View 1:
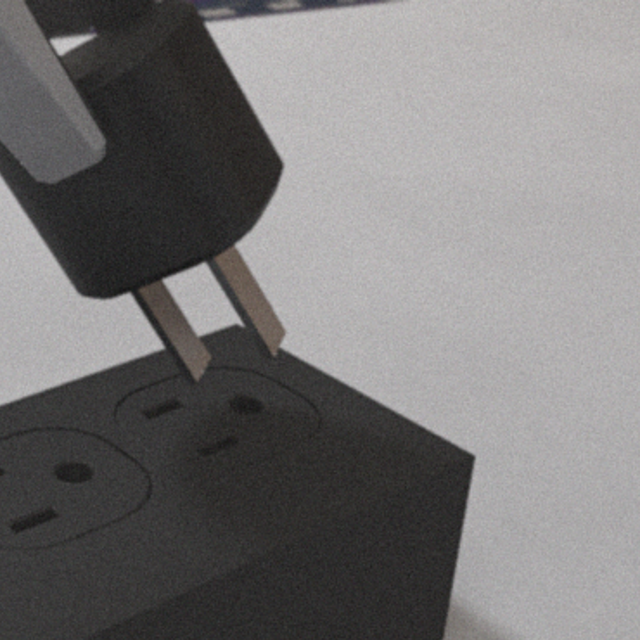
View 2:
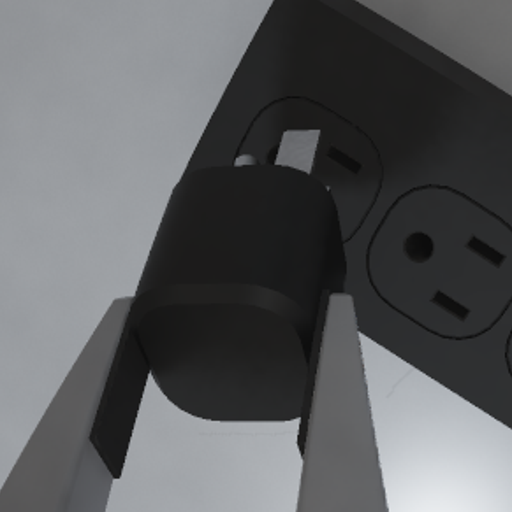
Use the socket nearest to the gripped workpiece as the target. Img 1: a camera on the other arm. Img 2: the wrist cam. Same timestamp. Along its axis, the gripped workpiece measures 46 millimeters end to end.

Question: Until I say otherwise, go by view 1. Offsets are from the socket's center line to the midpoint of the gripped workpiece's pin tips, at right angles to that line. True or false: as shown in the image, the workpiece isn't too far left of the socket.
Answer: True
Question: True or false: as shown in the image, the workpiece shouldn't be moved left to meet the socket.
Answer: False
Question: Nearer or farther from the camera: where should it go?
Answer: farther
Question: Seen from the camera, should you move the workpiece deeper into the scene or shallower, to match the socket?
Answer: Deeper
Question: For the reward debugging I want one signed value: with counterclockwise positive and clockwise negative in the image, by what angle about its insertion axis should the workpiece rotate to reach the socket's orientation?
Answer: -30.3°
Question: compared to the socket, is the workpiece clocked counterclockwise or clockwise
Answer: counterclockwise
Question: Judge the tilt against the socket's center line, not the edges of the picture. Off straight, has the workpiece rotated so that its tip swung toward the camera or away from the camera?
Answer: Toward the camera
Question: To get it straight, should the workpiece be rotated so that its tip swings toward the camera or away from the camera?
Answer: Away from the camera
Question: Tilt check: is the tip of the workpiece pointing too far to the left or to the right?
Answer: right
